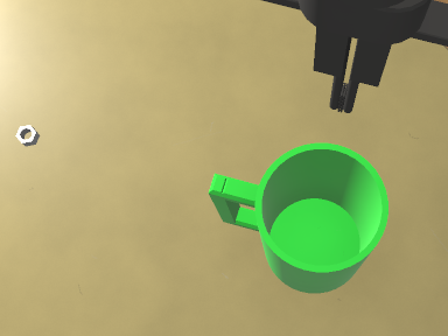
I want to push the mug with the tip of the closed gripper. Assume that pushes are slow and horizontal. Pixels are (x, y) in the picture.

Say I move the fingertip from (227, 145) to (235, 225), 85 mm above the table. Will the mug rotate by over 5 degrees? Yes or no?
Yes
